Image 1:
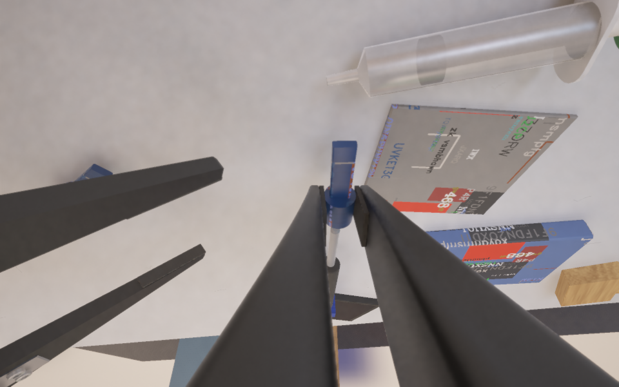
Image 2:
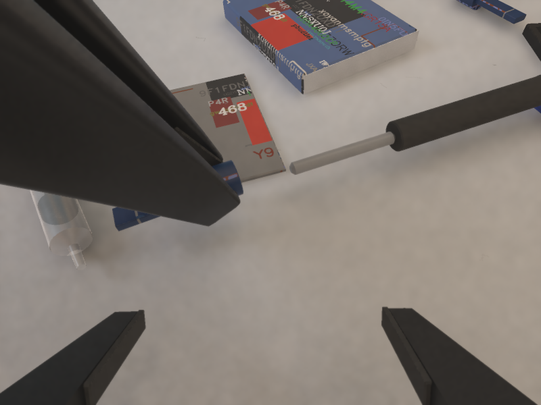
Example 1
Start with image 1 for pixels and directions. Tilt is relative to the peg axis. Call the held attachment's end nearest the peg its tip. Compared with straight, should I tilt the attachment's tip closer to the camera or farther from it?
Farther from the camera.
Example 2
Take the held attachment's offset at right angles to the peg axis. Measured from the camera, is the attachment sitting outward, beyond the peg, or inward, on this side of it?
Inward
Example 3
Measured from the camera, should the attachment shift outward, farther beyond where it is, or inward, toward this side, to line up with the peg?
Outward
